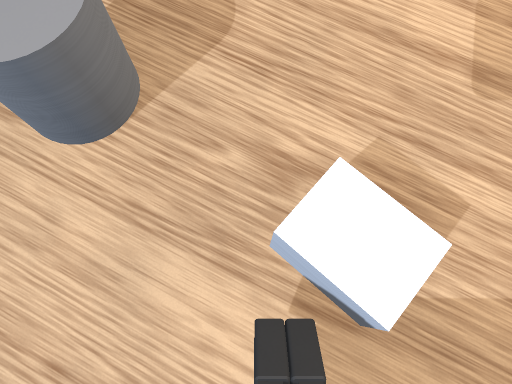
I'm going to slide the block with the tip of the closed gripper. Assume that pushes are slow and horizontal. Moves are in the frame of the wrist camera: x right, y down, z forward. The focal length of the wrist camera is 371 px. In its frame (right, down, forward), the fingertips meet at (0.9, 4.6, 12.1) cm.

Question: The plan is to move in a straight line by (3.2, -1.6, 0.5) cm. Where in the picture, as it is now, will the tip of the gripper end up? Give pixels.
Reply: (377, 280)

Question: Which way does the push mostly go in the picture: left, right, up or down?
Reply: right

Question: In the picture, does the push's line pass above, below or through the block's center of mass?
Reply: Below it

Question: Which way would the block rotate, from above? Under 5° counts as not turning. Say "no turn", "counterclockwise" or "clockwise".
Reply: counterclockwise
